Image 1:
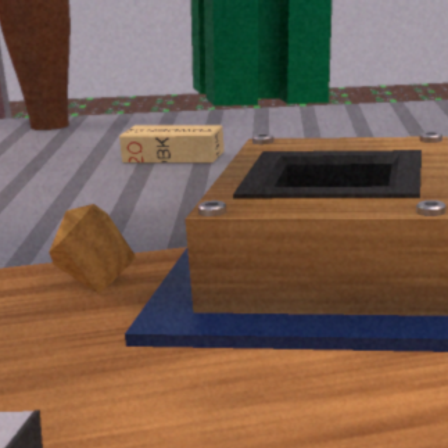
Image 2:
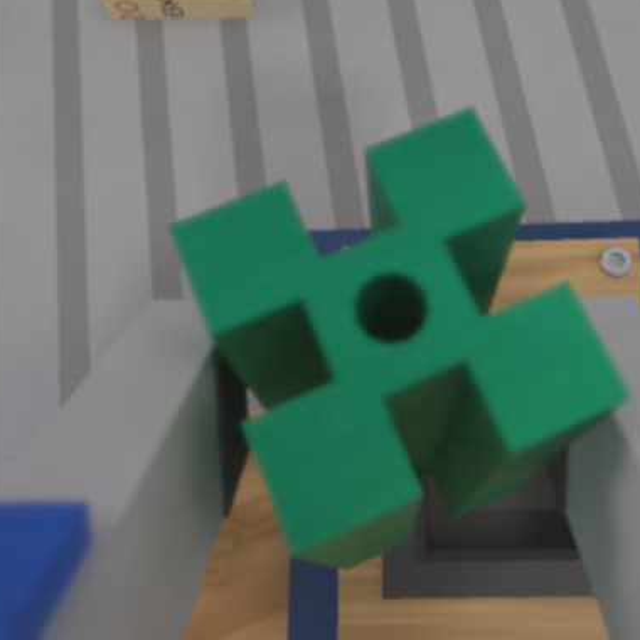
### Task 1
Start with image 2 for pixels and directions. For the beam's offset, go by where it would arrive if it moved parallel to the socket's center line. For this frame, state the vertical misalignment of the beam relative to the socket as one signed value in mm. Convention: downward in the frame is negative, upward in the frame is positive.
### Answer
+1 mm

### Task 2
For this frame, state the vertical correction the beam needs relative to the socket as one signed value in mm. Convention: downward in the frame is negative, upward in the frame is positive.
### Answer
-1 mm

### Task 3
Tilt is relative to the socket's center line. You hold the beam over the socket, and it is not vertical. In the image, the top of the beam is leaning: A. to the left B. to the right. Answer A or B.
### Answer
B

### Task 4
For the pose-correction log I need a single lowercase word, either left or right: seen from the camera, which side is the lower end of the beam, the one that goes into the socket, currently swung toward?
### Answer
left

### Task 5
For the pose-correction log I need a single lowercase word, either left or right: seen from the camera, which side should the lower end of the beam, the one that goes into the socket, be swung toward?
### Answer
right

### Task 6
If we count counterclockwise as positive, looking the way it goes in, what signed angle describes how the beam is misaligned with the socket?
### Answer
23°

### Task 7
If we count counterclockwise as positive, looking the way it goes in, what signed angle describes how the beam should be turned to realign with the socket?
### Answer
-23°

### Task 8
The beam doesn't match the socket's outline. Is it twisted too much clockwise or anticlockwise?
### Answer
anticlockwise

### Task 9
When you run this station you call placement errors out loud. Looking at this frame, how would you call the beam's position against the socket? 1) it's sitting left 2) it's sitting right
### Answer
1

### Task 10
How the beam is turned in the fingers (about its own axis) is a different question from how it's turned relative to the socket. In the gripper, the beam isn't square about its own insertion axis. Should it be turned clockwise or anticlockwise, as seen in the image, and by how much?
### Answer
clockwise, 23°

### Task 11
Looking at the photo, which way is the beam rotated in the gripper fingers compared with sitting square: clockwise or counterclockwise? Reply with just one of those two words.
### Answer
counterclockwise

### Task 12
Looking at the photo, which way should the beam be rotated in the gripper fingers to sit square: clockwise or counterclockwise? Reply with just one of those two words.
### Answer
clockwise
